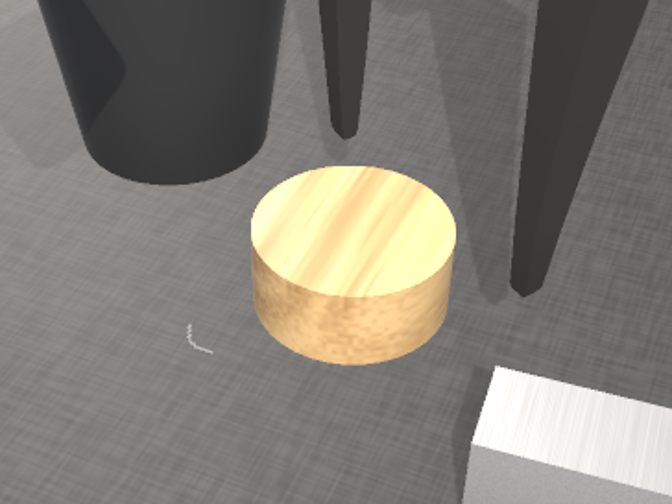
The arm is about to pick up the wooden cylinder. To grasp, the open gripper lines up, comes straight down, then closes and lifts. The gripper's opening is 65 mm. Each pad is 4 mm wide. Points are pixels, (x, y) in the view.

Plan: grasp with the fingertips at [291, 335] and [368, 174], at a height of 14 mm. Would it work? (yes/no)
yes
